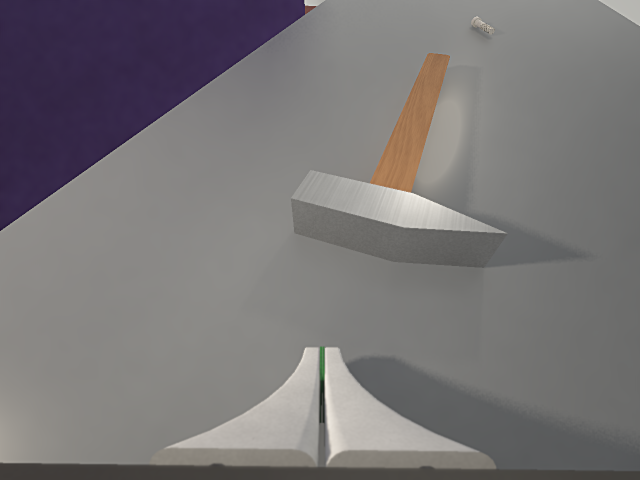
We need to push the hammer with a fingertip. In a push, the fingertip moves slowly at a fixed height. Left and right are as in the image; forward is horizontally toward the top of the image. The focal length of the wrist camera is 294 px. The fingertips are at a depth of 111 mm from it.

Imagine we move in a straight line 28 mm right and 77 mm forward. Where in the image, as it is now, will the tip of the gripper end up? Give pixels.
(372, 221)

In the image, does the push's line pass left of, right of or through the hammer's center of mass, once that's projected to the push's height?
Through it

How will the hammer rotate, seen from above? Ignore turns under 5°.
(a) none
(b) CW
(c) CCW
a
